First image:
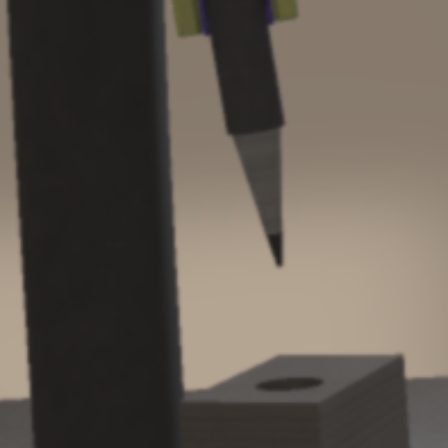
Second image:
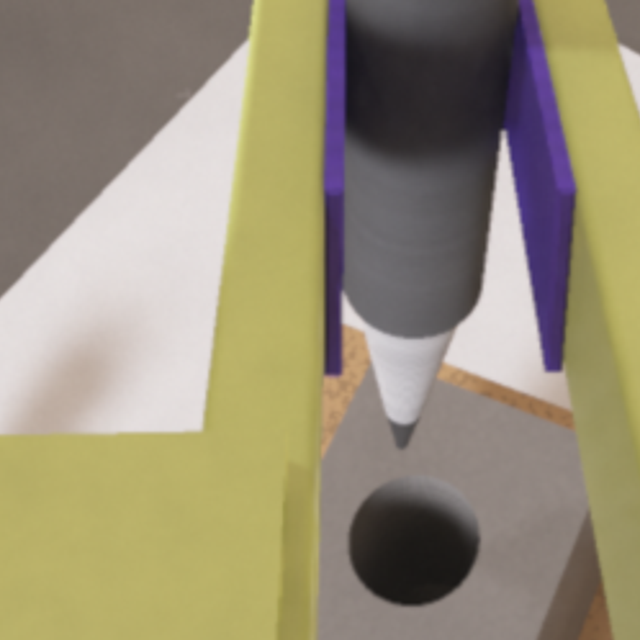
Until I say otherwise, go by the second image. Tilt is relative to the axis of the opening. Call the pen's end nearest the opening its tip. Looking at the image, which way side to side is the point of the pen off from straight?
Left

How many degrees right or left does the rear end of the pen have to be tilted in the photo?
7° left.

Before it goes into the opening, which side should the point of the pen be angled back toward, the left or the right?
It should be angled back toward the right.

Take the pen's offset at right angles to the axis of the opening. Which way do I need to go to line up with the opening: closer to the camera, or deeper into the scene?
Closer to the camera.

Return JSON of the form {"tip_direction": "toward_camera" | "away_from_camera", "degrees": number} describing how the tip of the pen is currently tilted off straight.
{"tip_direction": "toward_camera", "degrees": 4}

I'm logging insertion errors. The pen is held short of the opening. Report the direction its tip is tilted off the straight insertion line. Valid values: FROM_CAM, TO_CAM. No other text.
TO_CAM
